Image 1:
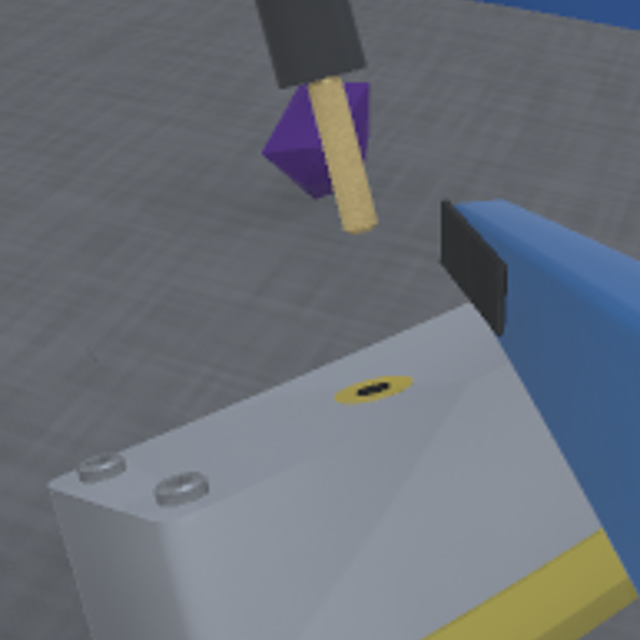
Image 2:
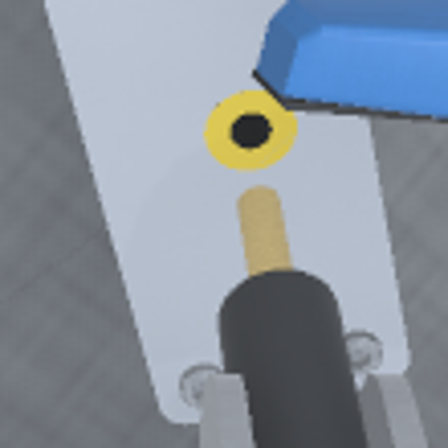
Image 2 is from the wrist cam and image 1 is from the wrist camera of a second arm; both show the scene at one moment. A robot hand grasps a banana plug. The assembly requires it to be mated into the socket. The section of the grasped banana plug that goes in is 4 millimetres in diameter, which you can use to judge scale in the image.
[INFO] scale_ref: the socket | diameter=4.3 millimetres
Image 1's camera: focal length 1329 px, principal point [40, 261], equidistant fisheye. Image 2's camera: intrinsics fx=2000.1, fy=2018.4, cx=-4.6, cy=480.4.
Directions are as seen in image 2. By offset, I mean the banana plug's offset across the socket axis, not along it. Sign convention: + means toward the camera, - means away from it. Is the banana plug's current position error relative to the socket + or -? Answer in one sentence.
The error is +.
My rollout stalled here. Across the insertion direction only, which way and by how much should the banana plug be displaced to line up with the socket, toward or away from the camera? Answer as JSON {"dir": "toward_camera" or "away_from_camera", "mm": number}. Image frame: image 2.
{"dir": "away_from_camera", "mm": 3.9}
